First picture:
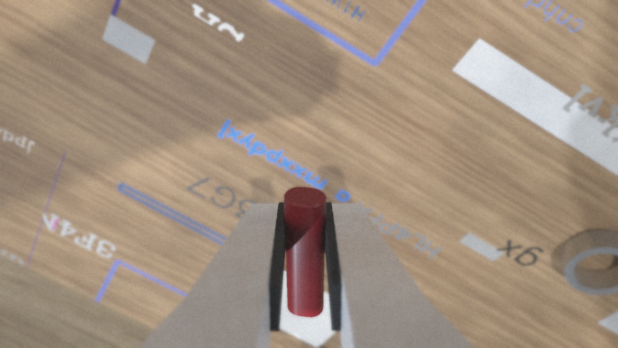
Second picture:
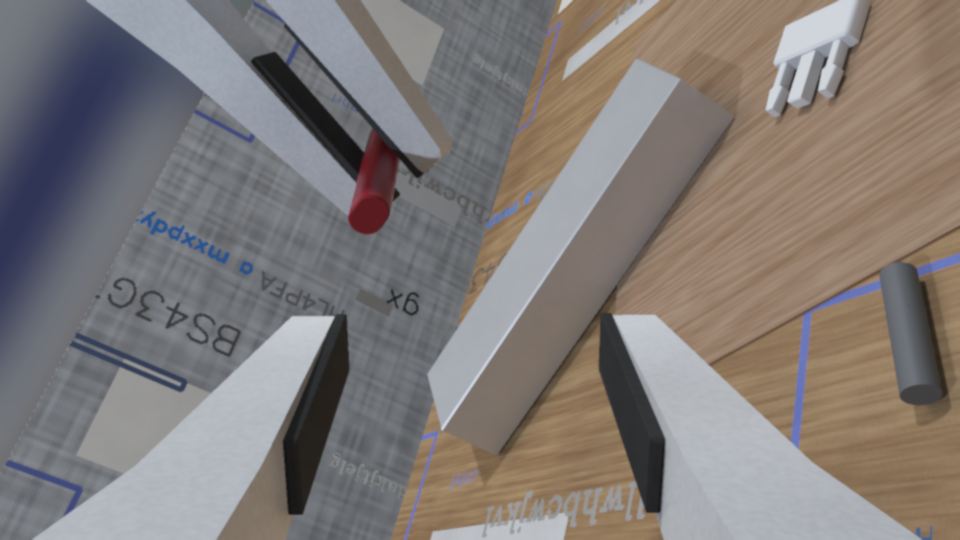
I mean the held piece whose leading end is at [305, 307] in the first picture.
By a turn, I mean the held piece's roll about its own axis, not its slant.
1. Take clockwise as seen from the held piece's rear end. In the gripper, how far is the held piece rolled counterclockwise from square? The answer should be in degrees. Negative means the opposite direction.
-12
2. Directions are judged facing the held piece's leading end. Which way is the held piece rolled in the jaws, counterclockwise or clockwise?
Counterclockwise
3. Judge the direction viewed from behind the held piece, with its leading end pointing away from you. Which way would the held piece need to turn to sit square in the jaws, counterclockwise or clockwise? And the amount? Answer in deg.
Counterclockwise, 12 degrees
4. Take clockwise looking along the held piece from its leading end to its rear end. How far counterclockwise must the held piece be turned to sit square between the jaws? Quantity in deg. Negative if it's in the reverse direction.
-12
